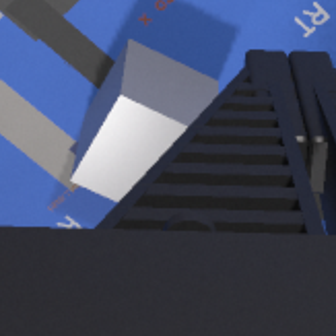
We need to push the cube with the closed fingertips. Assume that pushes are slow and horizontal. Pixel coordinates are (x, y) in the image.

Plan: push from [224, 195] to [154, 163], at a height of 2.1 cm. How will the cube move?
It slides, and turns clockwise by about 35° (seen from above).
